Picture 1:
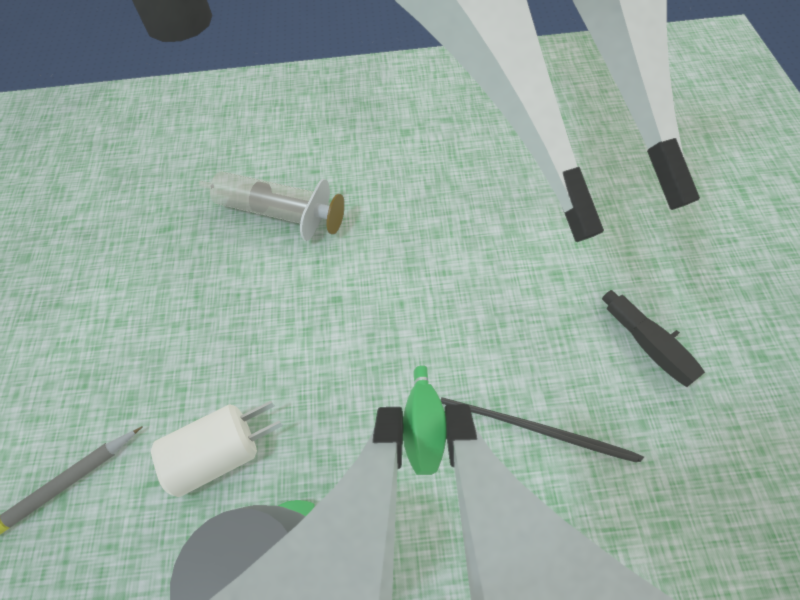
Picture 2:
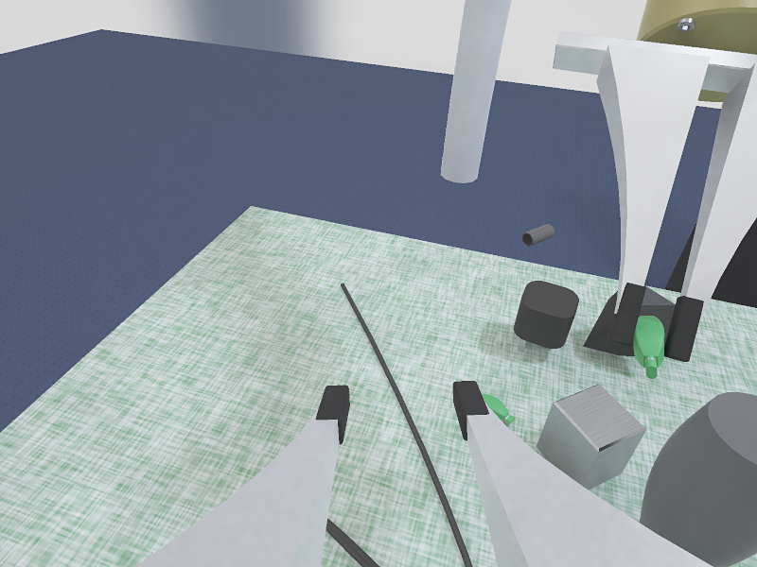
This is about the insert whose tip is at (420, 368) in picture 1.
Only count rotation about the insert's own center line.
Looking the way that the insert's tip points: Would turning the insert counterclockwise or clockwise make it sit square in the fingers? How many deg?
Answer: 18.4° counterclockwise

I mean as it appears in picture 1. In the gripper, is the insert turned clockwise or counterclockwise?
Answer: clockwise

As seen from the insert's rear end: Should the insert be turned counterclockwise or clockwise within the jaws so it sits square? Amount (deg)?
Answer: 18.4° counterclockwise
